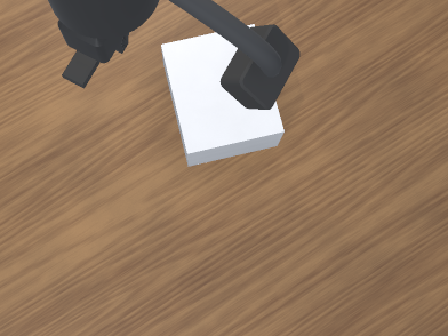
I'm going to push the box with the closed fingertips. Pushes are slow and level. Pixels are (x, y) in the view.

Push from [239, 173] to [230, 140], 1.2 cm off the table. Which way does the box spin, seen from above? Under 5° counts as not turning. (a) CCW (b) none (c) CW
b
